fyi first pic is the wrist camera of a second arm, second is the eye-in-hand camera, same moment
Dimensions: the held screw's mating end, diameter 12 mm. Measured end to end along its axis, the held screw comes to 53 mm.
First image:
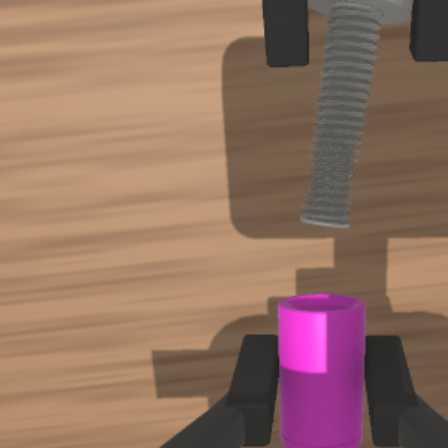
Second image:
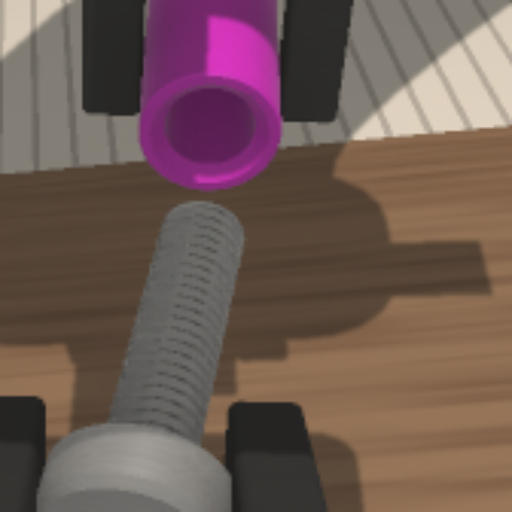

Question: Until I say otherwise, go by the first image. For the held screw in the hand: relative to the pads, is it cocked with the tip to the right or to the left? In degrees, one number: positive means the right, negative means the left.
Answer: -10

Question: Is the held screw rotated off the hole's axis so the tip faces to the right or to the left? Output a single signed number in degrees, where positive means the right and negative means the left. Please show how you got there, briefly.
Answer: Tip at (324, 224)
30 mm back along its center line: (345, 85)
If it were straight, that would be at (324, 83)
The difference has a component of 20.4 px to the right
At about 4.6 px/mm, that's 20.4 / 4.6 = 4.4 mm
Its back end leans asin(4.4 / 30) = 8° that way, so its tip points to the left
Answer: -8

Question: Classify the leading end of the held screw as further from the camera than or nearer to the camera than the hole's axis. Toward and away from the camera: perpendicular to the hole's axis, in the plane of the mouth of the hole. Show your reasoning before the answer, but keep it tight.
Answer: The first image: tip at (324, 224), hole at (321, 302)
The second image: tip at (203, 232), hole at (209, 135)
Let g be the gap along the axis, d the offset away from the first image's camera, and s the offset to the right in the first image
s ≈ 0.5 mm
In the first image it looks 18.0 mm out along the axis: 0.98 g + 0.22 d = 18.0
In the second image it looks 13.1 mm out along the axis: 0.6 g + 0.8 d - 0.04 s = 13.1
Solving: g = 17.7 mm, d = 3.2 mm
Answer: further

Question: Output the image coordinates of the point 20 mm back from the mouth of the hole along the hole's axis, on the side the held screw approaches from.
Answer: (322, 215)

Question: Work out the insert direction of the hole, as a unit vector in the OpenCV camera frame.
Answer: [0.00, 0.95, 0.31]

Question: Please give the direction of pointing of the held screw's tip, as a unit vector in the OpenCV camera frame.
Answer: [-0.15, 0.94, 0.30]

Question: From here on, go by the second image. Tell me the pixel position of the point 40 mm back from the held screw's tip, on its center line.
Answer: (148, 454)

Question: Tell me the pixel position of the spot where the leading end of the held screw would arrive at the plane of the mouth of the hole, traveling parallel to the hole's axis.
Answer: (205, 152)

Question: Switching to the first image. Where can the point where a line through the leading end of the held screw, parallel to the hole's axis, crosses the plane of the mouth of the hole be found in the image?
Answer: (323, 299)
